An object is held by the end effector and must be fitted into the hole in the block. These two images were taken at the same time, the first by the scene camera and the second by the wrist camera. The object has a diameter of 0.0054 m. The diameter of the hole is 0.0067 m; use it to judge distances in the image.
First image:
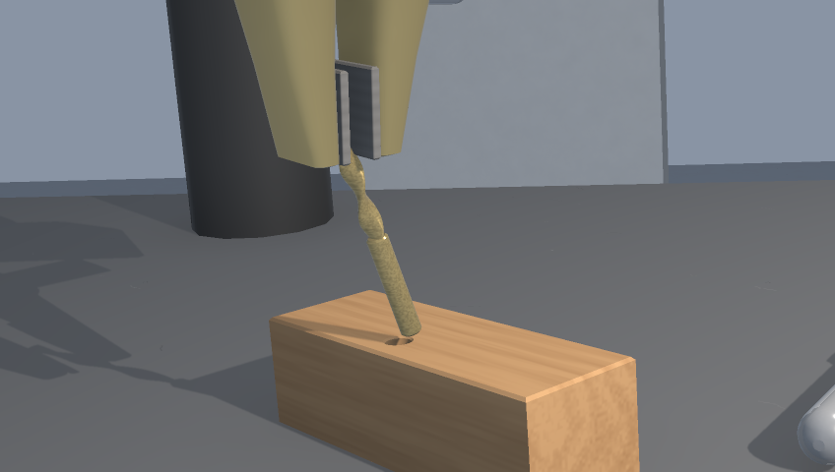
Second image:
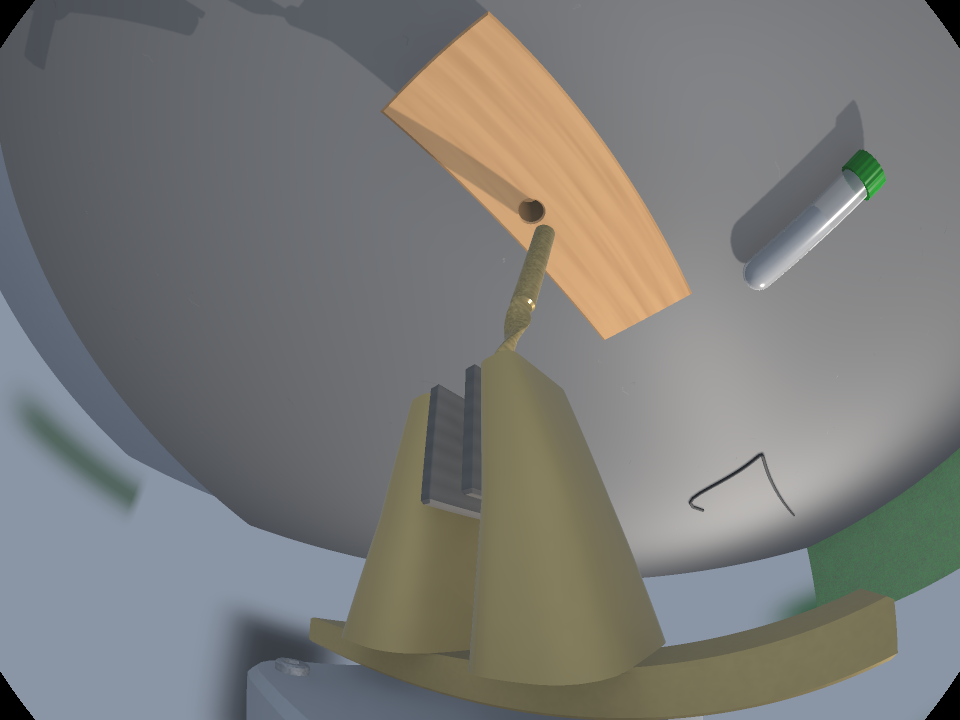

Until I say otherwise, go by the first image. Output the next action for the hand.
Tilt the object's tail end 14° right and 10° away from the camera, pivoting on its leading end. Shift the object 3.5 mm left and 4.5 mm away from the camera. Then slide it straight in.
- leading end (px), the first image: (411, 331)
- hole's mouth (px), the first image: (398, 340)
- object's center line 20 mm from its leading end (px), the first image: (385, 261)
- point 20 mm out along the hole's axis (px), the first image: (392, 262)
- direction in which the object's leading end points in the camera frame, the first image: [0.31, 0.87, 0.38]
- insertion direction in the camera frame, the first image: [0.07, 0.97, 0.22]
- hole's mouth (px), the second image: (531, 211)
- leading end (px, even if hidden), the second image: (545, 231)
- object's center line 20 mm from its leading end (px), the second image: (529, 284)
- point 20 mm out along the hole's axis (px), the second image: (535, 247)
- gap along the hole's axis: 3.3 mm
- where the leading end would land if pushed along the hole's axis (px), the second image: (544, 226)
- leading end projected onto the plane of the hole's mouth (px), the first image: (412, 344)
